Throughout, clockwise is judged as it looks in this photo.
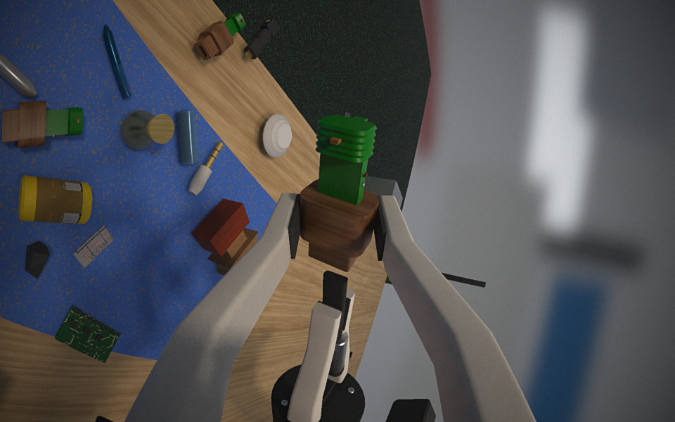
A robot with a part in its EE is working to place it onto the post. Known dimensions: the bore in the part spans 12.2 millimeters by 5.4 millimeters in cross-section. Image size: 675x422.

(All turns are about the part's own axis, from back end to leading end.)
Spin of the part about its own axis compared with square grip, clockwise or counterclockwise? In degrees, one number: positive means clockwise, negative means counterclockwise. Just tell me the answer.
+26.2
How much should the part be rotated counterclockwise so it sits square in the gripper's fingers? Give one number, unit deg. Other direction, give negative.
+26.2
